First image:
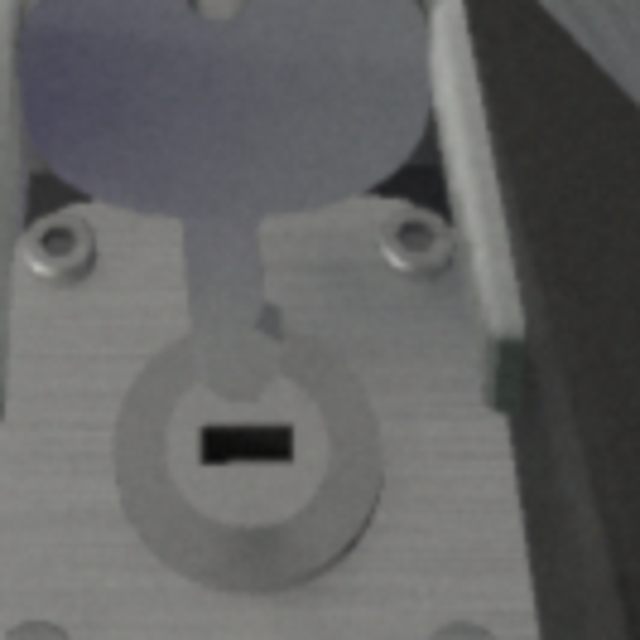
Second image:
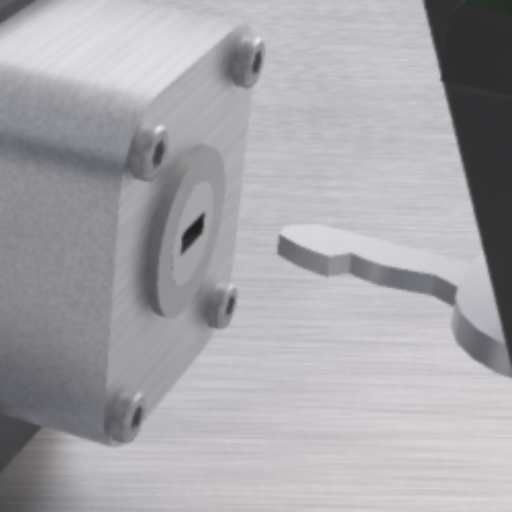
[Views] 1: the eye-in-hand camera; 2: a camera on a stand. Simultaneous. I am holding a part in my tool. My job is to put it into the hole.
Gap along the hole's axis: 11.1 mm

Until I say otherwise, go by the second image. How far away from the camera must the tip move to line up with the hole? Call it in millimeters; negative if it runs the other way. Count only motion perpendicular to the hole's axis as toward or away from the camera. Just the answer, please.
+1.0
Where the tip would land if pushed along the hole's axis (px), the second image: (193, 218)
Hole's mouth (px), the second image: (192, 233)
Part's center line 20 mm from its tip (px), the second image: (445, 282)
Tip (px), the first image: (241, 384)

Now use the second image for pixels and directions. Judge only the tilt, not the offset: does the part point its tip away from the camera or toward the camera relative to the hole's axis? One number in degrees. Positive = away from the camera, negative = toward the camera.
+1
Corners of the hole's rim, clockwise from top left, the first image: (199, 425), (292, 425), (294, 464), (200, 464)
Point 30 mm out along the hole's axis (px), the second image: (433, 295)
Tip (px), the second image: (281, 240)
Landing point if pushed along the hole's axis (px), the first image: (248, 470)
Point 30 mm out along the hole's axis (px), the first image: (227, 198)
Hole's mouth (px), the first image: (246, 444)

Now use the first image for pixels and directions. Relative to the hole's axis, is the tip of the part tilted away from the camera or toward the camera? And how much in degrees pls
0°
